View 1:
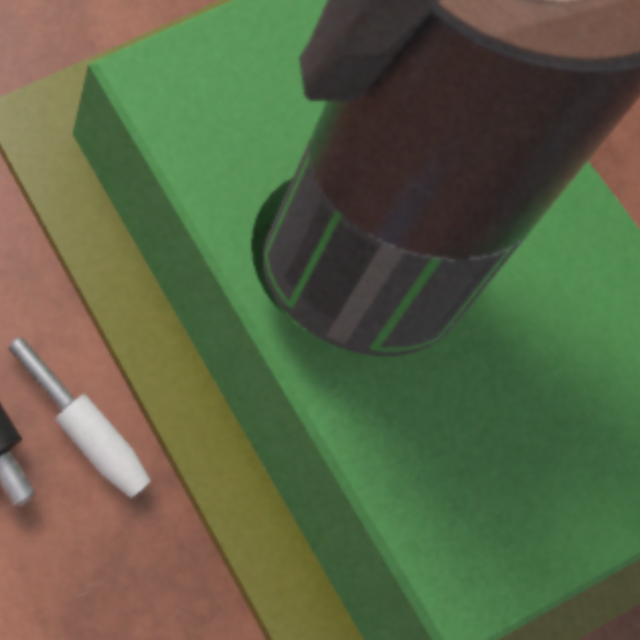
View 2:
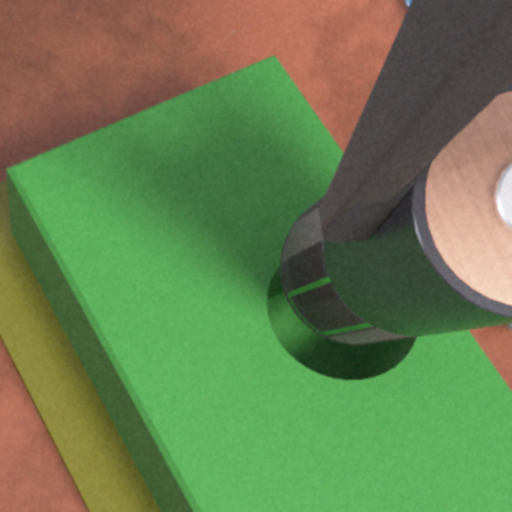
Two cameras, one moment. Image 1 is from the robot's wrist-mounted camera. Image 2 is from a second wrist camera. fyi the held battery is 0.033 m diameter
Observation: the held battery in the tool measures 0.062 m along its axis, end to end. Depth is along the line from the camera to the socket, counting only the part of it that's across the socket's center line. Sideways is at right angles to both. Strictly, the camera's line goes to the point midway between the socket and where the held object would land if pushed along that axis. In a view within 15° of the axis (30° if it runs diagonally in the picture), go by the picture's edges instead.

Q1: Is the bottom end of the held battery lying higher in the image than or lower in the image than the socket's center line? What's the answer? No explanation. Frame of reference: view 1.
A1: lower
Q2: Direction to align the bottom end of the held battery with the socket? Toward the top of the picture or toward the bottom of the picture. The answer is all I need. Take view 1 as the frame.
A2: up
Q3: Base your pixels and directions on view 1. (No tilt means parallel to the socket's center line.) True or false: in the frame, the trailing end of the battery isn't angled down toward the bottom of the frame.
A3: True
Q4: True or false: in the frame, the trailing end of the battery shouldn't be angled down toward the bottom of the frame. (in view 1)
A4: False
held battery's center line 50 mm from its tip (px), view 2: x=489, y=216
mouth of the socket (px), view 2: x=342, y=308
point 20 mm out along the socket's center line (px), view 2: x=380, y=267
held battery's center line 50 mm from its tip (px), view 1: x=498, y=44
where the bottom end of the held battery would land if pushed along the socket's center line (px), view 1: x=344, y=286
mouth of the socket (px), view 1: x=344, y=253
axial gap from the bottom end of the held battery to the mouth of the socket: 0.73 cm
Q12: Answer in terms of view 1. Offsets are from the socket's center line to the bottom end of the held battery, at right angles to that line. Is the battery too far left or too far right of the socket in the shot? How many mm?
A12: Left, 0.9 mm
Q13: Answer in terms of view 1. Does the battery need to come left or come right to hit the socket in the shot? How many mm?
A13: Right, 0.9 mm
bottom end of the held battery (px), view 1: x=360, y=273
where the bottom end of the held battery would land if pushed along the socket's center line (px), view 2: x=343, y=282
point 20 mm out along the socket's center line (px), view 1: x=393, y=212
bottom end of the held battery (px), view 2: x=356, y=267
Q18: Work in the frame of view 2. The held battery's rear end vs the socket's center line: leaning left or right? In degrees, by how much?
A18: right, 11.7 deg
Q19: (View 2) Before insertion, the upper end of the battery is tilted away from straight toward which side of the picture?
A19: Right
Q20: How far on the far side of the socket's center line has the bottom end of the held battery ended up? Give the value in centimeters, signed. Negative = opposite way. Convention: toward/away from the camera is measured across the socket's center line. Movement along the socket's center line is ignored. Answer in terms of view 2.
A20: +0.52
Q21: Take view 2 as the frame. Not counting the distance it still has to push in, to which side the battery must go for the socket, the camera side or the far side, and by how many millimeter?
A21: To the camera side, 5.2 mm.
